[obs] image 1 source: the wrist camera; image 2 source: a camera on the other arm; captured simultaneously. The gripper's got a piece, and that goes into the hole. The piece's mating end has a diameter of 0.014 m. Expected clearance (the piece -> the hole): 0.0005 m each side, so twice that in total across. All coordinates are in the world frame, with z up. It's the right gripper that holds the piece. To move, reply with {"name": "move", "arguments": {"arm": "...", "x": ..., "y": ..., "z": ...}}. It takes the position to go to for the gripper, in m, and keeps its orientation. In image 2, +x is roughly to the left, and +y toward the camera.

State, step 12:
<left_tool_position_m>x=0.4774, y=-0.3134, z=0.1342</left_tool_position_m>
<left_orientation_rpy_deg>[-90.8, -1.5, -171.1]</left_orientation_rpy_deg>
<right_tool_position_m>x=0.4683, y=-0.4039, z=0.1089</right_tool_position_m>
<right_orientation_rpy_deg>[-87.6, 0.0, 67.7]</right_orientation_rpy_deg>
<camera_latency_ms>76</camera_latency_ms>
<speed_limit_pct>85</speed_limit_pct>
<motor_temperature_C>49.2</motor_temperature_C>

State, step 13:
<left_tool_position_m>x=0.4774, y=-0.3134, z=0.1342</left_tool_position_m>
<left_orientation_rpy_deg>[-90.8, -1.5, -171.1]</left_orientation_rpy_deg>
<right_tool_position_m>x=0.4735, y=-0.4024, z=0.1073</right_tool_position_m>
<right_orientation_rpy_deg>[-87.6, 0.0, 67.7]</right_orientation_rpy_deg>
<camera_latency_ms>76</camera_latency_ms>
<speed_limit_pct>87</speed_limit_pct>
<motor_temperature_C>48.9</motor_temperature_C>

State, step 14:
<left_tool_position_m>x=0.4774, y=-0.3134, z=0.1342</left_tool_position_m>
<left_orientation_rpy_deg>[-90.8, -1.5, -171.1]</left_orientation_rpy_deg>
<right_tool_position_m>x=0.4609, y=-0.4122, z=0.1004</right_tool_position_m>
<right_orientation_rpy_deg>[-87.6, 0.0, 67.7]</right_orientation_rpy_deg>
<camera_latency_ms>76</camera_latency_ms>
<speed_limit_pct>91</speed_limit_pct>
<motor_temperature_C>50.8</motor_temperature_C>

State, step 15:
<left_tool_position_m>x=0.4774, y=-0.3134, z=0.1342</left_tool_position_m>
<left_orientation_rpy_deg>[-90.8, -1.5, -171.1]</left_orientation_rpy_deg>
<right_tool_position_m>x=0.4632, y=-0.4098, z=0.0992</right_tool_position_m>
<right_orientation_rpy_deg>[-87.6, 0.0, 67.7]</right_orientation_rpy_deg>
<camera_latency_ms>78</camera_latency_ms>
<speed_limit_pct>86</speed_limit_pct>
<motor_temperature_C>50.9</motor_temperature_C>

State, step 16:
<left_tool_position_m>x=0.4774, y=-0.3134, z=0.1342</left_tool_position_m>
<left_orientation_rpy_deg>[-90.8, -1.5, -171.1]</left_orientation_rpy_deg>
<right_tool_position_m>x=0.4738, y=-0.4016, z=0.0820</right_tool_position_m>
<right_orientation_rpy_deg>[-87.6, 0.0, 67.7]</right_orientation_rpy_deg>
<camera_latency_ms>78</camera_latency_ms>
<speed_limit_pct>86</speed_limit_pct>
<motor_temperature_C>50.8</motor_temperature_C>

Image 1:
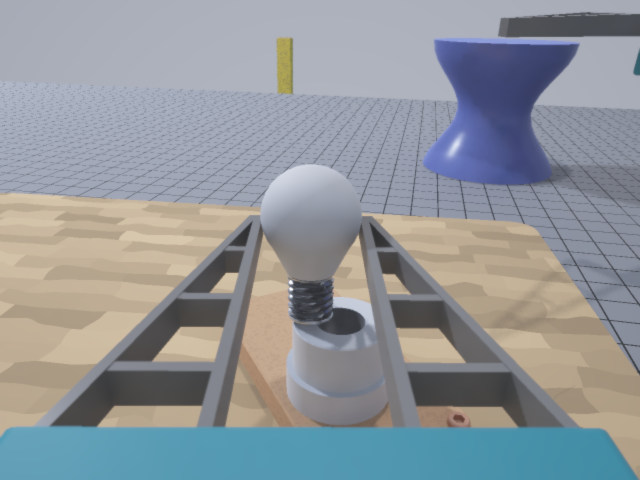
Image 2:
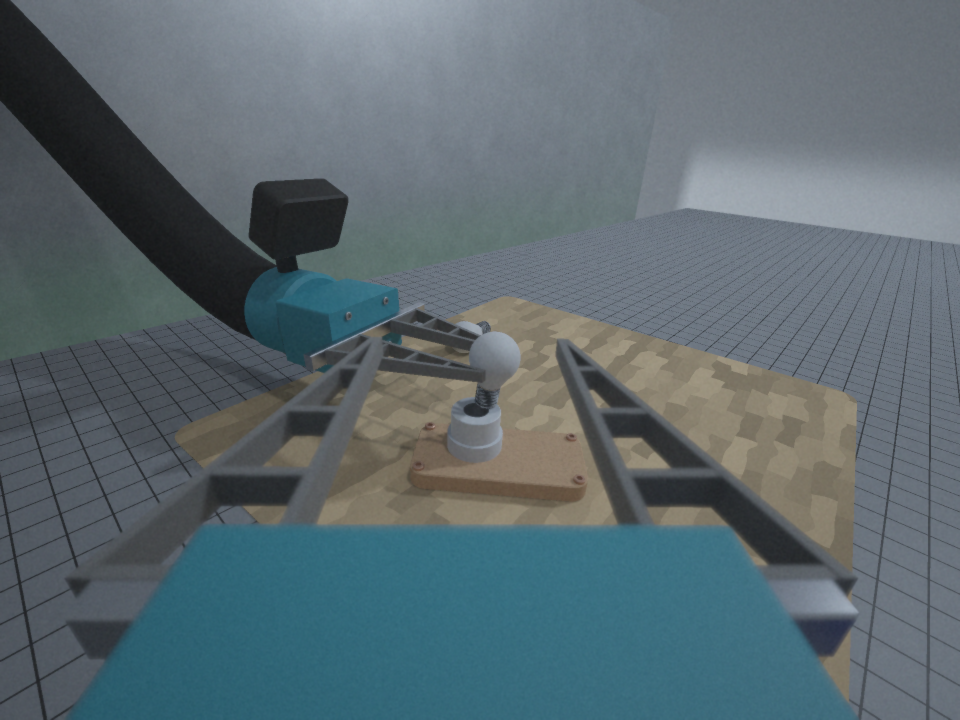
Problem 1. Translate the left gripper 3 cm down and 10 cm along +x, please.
{"name": "move", "arguments": {"arm": "left", "x": 0.5774, "y": -0.3134, "z": 0.1042}}
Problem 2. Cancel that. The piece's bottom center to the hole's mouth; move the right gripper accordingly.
{"name": "move", "arguments": {"arm": "right", "x": 0.4783, "y": -0.3937, "z": 0.0811}}
